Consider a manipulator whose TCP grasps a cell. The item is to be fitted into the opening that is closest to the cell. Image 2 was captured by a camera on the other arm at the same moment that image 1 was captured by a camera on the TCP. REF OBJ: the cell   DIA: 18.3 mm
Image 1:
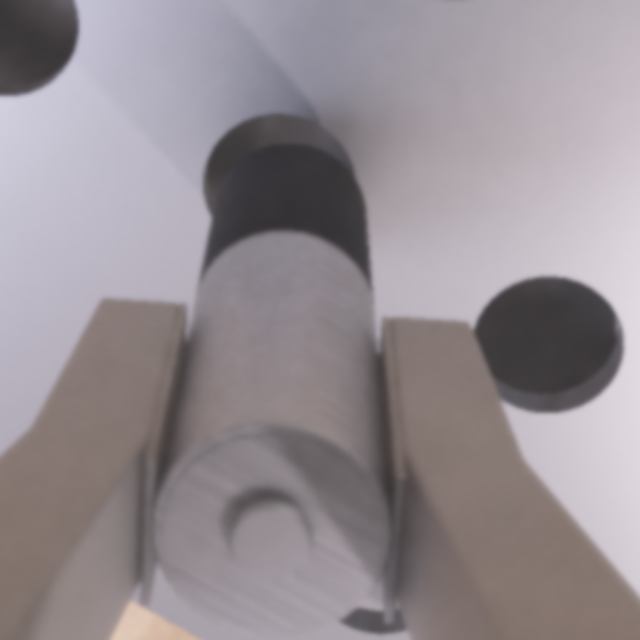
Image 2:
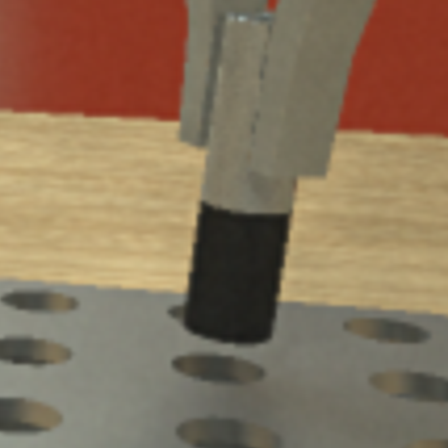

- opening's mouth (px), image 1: (279, 186)
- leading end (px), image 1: (290, 215)
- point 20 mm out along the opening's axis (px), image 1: (268, 255)
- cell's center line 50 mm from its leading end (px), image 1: (277, 432)
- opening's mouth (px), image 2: (218, 368)
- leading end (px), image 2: (226, 331)
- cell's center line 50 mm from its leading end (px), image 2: (262, 94)
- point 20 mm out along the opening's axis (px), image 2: (226, 276)
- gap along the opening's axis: 0.9 cm
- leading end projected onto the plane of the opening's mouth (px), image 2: (222, 371)
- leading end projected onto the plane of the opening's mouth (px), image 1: (294, 187)

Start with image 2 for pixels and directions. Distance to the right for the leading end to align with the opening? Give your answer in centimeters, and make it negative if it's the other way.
-0.1

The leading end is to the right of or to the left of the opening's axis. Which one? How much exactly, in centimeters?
right, 0.1 cm

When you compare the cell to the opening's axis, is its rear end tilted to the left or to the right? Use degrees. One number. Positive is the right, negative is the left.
3

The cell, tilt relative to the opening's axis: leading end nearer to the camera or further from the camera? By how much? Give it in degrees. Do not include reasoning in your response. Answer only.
0°

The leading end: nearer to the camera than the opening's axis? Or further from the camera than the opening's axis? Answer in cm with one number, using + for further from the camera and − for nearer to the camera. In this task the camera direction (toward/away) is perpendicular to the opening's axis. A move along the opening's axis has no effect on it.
-0.2
